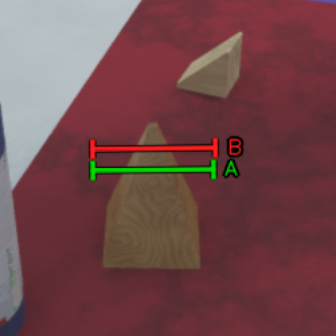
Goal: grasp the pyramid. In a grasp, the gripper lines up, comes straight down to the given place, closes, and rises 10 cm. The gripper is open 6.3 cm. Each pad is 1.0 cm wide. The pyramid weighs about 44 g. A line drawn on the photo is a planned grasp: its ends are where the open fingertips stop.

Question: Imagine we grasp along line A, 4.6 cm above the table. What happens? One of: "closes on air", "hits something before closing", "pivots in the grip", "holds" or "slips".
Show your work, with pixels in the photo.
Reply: Open fingertips: [92, 170] and [213, 169]
Way in: clear.
The fingers overlap it by 2.8 cm from their tips.
Width at the pads: 2.1 cm
Once gripped, the pads press on it about 20° from head-on.
Weight: about 44 g
Center of mass: [152, 207], 0.1 cm horizontally from the middle of where it's gripped
The pads can hold that.
Answer: holds
